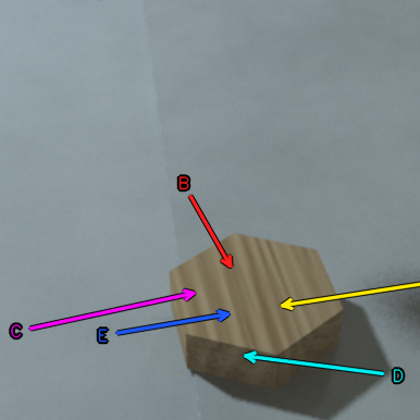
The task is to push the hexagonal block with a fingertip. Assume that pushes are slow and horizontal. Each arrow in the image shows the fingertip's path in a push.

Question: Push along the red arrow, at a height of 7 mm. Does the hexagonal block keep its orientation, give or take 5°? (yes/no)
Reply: yes
